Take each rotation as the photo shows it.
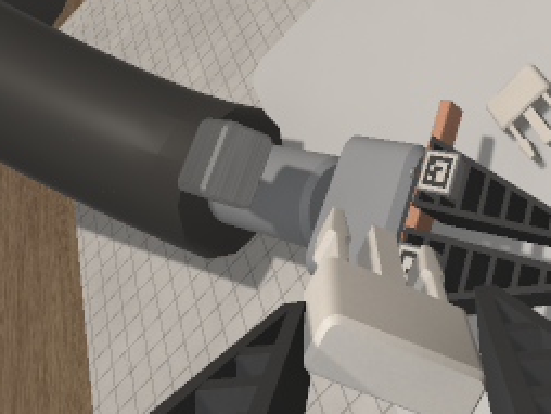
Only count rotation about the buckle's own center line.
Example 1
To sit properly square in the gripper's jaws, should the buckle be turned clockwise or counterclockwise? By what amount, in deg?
32° counterclockwise
